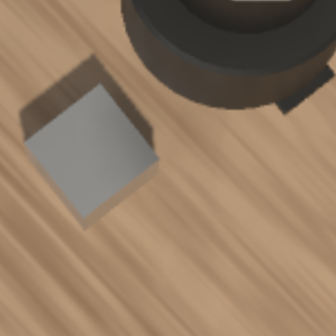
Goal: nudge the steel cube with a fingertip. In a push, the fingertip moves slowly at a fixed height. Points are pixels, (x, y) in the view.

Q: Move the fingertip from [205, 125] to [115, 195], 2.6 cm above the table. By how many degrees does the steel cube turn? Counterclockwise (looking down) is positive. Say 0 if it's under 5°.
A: -40
